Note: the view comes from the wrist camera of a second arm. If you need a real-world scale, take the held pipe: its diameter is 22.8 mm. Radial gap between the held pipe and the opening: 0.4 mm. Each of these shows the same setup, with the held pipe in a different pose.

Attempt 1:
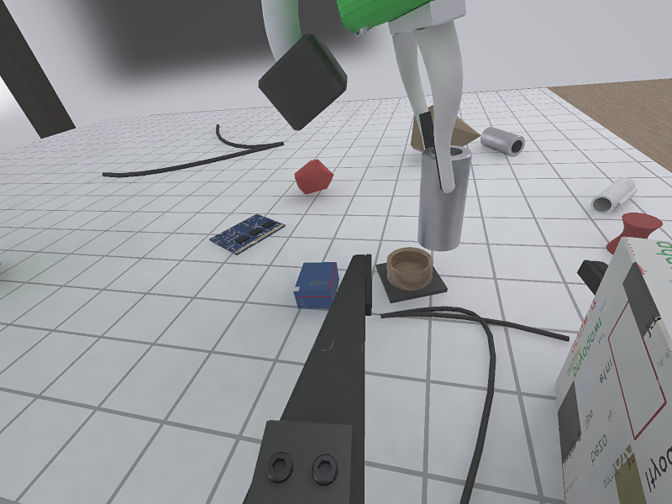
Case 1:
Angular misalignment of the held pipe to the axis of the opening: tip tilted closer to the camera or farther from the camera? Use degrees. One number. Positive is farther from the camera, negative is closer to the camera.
-2
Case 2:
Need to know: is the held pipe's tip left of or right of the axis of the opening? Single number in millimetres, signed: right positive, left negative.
16.2
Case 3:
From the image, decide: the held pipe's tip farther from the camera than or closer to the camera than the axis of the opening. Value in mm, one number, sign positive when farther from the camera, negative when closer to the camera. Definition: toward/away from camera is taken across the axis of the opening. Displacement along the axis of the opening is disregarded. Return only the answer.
-10.8
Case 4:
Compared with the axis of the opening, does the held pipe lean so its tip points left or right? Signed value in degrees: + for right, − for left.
-2
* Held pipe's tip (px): (438, 240)
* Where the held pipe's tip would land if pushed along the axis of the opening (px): (436, 271)
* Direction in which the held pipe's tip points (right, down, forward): [0.07, 0.84, 0.55]

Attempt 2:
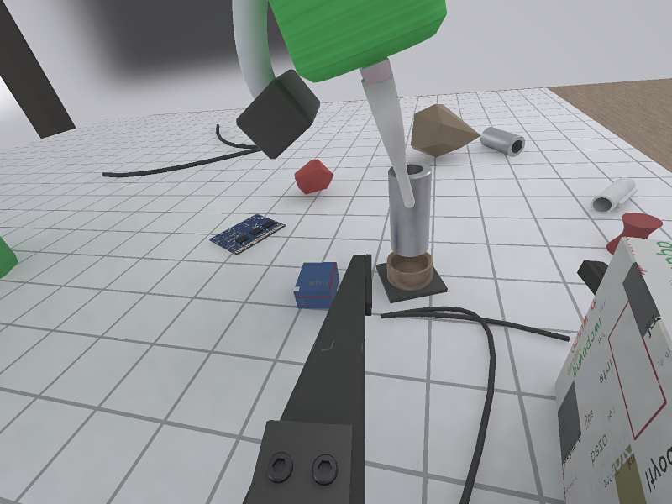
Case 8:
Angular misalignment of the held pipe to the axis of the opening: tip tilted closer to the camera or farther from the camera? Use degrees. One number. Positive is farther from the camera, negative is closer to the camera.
0
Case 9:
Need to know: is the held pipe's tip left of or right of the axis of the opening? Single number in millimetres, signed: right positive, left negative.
0.0
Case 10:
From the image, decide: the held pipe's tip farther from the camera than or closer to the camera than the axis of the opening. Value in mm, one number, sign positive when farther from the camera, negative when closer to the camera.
0.0
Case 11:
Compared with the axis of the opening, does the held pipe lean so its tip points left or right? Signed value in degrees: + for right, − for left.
0
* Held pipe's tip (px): (409, 245)
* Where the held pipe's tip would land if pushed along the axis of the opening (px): (409, 259)
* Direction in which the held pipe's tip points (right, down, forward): [0.10, 0.81, 0.57]

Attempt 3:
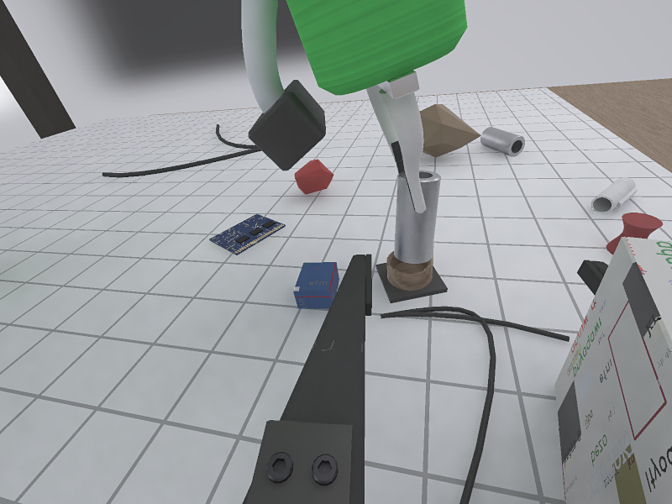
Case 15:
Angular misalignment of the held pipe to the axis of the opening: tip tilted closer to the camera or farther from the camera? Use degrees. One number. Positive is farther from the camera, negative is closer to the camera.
-8
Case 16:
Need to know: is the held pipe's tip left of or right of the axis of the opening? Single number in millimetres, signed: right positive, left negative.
2.0
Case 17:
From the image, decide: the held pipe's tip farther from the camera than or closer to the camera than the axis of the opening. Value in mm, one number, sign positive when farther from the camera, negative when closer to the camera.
-3.1
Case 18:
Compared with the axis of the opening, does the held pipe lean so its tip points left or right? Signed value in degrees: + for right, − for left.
-4
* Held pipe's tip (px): (412, 254)
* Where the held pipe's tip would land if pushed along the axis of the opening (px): (412, 262)
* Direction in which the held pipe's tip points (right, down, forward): [0.02, 0.88, 0.47]

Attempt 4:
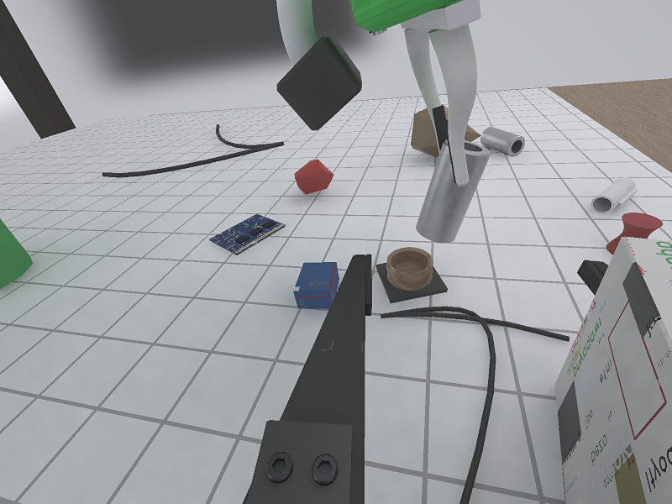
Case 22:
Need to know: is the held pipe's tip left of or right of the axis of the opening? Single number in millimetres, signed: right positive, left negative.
14.6
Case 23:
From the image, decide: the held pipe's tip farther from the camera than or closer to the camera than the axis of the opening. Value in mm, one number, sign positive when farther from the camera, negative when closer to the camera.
-4.8
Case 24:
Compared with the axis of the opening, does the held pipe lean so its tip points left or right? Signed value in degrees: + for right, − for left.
-15
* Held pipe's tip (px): (435, 231)
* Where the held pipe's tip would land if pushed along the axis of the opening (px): (433, 265)
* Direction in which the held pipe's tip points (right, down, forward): [-0.16, 0.80, 0.57]
